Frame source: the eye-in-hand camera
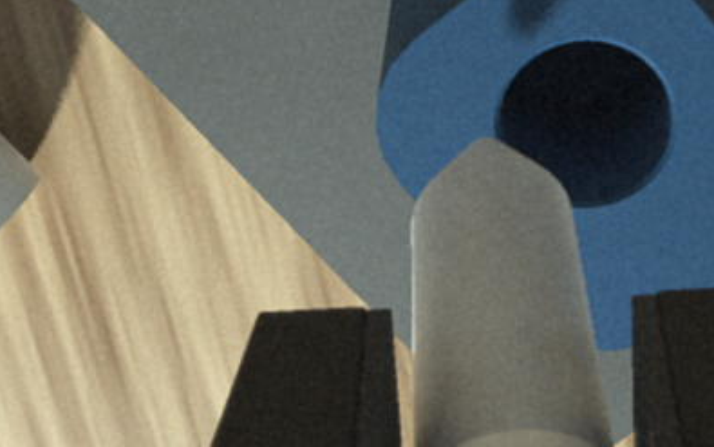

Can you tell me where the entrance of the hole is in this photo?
[586, 124]

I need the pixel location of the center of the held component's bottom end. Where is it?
[485, 153]

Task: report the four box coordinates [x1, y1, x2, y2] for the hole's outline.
[498, 42, 673, 203]

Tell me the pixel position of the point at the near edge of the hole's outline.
[579, 42]

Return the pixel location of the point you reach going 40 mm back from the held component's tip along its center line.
[508, 397]

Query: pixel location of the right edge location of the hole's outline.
[672, 116]

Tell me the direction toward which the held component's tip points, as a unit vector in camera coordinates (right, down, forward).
[-0.08, -0.36, 0.93]

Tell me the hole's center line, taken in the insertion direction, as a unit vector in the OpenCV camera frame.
[-0.04, -0.28, 0.96]

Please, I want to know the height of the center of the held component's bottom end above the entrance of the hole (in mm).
7.3 mm

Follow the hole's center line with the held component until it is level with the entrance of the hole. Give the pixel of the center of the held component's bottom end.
[485, 124]

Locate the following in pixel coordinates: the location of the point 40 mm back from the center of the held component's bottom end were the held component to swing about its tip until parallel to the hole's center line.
[489, 363]

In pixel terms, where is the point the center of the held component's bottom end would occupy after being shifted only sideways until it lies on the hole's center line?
[590, 152]

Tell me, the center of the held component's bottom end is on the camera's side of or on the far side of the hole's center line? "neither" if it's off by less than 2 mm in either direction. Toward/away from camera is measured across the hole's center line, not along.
neither

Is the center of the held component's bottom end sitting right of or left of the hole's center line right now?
left

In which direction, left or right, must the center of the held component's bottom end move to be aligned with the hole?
right

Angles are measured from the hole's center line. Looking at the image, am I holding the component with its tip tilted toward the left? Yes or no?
Yes

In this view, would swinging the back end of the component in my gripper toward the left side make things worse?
No

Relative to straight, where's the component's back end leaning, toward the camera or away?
It's leaning away from the camera.

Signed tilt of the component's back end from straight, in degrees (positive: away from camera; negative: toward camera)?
+5°

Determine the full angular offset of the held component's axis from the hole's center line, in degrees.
5°
